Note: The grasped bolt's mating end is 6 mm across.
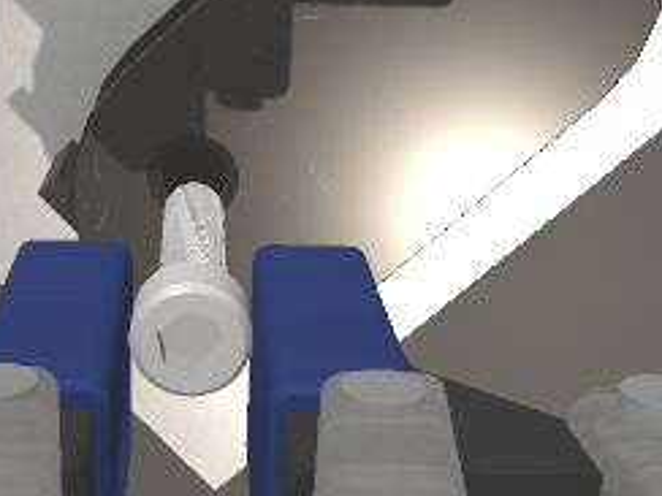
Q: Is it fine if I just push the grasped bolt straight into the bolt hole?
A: Yes. It's lined up and straight, so push it straight in.
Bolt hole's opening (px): (193, 178)
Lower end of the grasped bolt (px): (193, 210)
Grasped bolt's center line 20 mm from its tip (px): (192, 275)
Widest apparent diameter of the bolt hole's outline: 67 px
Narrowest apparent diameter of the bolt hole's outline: 65 px
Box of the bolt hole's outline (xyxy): [160, 146, 227, 211]
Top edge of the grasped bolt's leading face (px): (193, 182)
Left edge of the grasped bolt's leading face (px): (165, 210)
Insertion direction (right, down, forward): [-0.02, -0.33, 0.94]

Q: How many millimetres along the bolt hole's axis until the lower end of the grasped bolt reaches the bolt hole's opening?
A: Hard to tell from nearly end-on: about 4 to 19 mm. A look from the side would help.
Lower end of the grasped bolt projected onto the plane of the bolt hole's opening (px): (194, 179)
